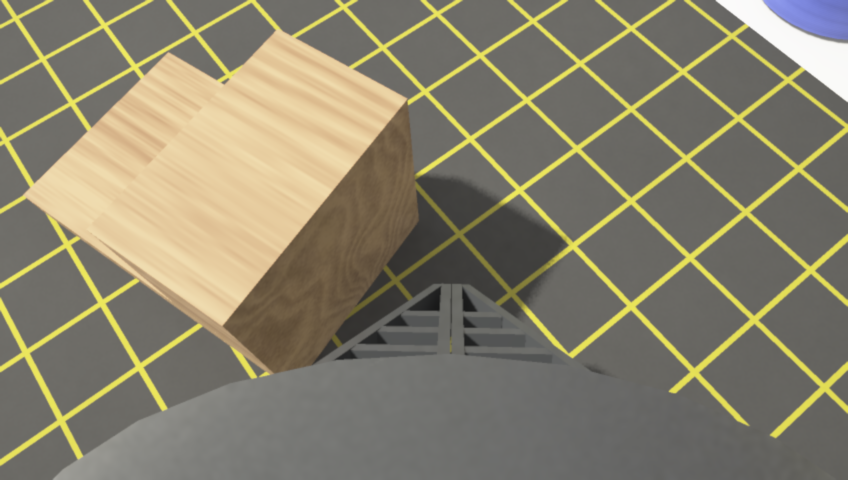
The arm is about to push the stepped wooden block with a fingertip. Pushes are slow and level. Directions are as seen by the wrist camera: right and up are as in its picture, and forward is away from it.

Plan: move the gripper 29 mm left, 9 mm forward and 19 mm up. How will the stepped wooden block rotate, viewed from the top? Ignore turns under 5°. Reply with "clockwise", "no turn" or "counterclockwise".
no turn

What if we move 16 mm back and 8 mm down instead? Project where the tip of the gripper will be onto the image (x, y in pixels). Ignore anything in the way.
[453, 374]
